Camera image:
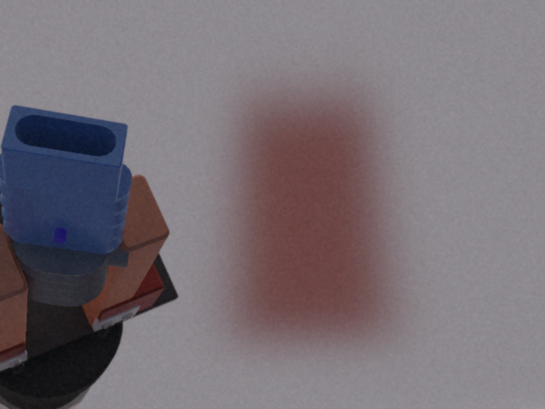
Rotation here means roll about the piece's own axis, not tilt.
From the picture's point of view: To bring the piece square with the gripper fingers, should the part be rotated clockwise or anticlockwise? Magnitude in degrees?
anticlockwise, 31°

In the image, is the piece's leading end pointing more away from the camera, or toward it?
toward
